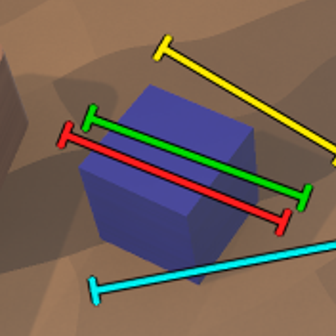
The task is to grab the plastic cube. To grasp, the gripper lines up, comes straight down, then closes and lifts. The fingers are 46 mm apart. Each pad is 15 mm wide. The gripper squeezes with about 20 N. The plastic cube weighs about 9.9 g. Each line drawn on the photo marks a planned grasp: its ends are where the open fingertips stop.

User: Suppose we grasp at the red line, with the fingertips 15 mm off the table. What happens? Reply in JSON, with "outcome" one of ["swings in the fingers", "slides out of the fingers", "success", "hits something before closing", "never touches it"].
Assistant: {"outcome": "success"}
